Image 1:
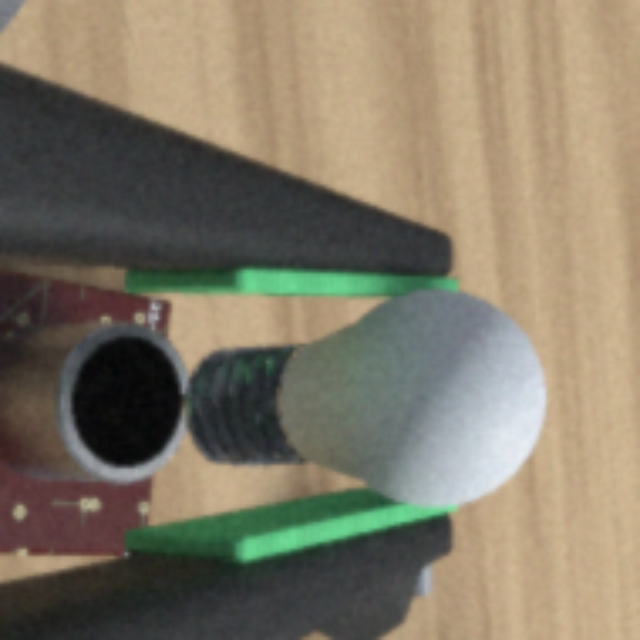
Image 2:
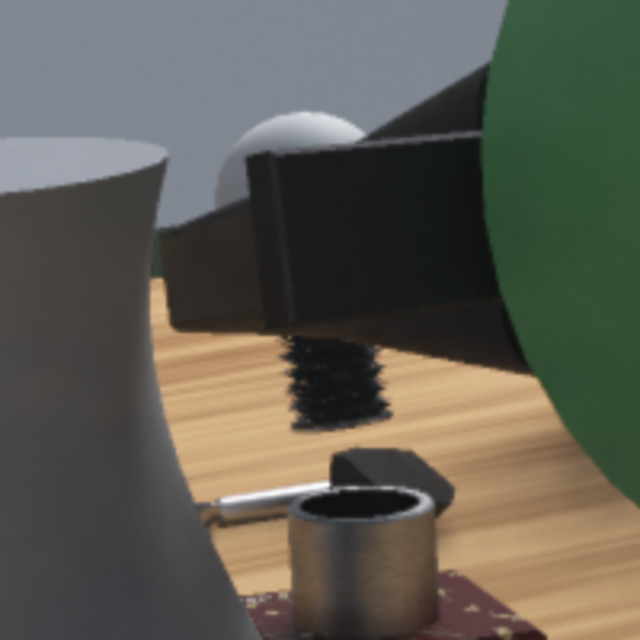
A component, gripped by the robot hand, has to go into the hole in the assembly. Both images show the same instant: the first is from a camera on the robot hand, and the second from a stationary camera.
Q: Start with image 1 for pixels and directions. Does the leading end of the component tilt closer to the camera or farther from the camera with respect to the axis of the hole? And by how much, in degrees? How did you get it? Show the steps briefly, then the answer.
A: Leading end at (221, 407)
30 mm back along its center line: (442, 397)
If it were straight, that would be at (415, 409)
The difference has a component of 29.9 px farther from the camera
At about 6.28 px/mm, that's 29.9 / 6.28 = 4.8 mm
Its back end leans asin(4.8 / 30) = 9° that way, so its leading end points closer to the camera
Answer: 9° closer

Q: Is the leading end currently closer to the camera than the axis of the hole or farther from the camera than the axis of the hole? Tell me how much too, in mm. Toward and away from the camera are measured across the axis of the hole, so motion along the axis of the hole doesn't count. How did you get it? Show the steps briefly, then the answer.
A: Image 1: leading end at (221, 407), hole at (129, 401)
Image 2: leading end at (342, 425), hole at (360, 503)
Let g be the gap along the axis, d the offset away from image 1's camera, and s the offset downward in image 1
s ≈ 0.6 mm
In image 1 it looks 10.1 mm out along the axis: 0.61 g + 0.79 d = 10.1
In image 2 it looks 10.1 mm out along the axis: 0.97 g + 0.23 d + 0.09 s = 10.1
Solving: g = 9.0 mm, d = 5.9 mm
Answer: 5.9 mm farther

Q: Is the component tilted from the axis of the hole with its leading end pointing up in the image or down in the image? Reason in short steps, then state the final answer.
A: Leading end at (221, 407)
30 mm back along its center line: (442, 397)
If it were straight, that would be at (415, 409)
The difference has a component of 12.9 px up in the image
At about 9.32 px/mm, that's 12.9 / 9.32 = 1.4 mm
Its back end leans asin(1.4 / 30) = 3° that way, so its leading end points down in the image
Answer: Down
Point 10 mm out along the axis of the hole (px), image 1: (187, 402)
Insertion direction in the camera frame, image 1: [-0.85, 0.02, 0.52]
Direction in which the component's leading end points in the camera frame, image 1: [-0.92, 0.06, 0.38]
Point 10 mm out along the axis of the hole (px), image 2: (355, 426)
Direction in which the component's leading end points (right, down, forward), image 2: [0.16, 0.99, -0.03]
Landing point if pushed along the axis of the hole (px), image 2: (346, 493)
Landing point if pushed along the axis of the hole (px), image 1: (169, 407)

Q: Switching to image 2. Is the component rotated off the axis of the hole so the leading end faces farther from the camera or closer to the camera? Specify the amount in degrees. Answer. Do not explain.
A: 7° closer

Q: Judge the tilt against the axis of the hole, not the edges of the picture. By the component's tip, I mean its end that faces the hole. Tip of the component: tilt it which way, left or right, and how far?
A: 6° to the left

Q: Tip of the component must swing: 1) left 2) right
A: 1
